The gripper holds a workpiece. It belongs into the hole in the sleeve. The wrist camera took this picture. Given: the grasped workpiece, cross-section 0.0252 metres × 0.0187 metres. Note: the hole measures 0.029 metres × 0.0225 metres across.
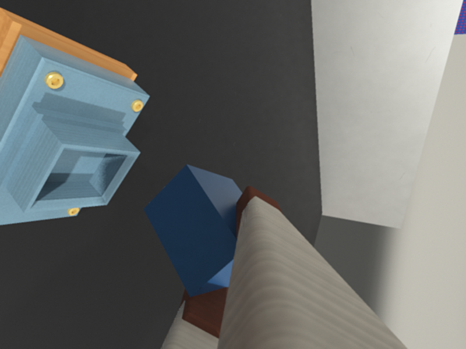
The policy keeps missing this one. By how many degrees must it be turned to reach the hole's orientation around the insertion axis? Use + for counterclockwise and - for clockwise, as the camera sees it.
3°

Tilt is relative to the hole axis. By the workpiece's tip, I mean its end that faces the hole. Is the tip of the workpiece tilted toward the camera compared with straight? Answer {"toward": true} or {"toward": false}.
{"toward": false}

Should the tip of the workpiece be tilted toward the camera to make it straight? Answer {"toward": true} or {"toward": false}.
{"toward": true}

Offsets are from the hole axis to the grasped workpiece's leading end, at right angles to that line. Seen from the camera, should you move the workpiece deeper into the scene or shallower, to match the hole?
Deeper

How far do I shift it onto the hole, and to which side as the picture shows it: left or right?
22.0 mm to the left

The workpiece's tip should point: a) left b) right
a

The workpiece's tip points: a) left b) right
b

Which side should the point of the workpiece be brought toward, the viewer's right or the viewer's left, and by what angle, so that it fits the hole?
The viewer's left, 12°
